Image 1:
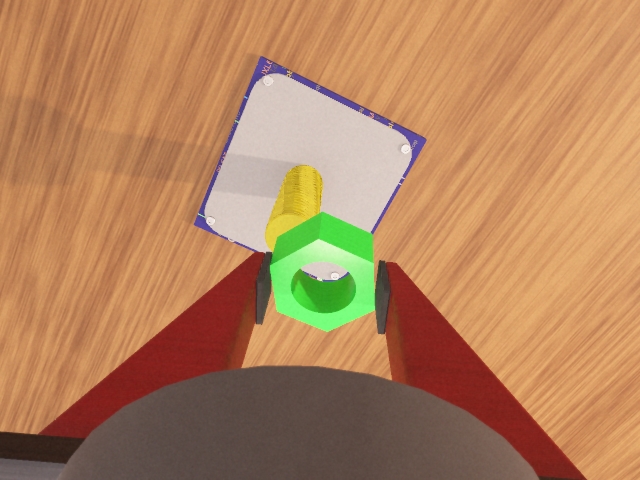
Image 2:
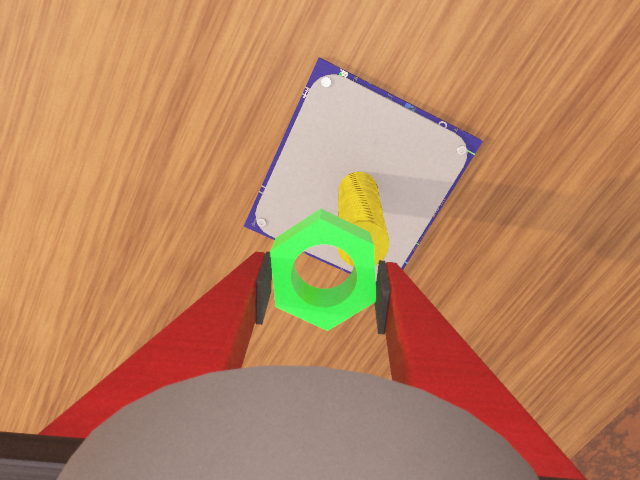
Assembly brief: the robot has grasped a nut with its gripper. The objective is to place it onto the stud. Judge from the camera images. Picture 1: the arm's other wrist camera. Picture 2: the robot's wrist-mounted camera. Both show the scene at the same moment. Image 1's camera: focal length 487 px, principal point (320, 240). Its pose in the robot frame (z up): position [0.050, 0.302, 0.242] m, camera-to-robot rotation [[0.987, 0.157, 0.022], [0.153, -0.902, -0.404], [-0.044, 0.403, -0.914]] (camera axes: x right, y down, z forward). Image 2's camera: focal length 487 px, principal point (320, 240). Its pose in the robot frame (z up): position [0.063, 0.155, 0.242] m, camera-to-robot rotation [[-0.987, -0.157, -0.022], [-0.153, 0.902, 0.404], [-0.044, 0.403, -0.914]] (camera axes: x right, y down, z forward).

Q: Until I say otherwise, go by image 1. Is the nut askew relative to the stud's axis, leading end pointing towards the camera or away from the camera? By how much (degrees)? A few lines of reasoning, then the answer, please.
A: Leading end at (326, 257)
10 mm back along its center line: (324, 275)
If it were straight, that would be at (325, 271)
The difference has a component of 4.3 px away from the camera
At about 2.72 px/mm, that's 4.3 / 2.72 = 1.6 mm
Its back end leans asin(1.6 / 10) = 9° that way, so its leading end points towards the camera
=> 9° towards

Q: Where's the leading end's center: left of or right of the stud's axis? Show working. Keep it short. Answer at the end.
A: Leading end at (326, 257), stud at (290, 237)
Gap along the axis ≈ 14.7 mm
Pushed straight on, it lands at (327, 240)
Its miss has a component of 37.5 px right
Scale that way ≈ 2.68 px/mm
Offset = 37.5 / 2.68 = 14.0 mm
=> Right
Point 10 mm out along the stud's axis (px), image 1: (287, 248)
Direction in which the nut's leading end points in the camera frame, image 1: [0.07, -0.54, 0.84]
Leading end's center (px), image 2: (324, 260)
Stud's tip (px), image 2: (363, 246)
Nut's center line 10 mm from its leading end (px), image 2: (324, 269)
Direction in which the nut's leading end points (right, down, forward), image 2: [0.02, -0.25, 0.97]
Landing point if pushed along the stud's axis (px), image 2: (325, 243)

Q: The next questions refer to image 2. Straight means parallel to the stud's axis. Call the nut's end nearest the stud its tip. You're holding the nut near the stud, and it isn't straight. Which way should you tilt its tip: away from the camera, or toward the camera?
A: toward

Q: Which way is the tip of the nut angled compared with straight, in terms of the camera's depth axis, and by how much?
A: Away from the camera, 9°
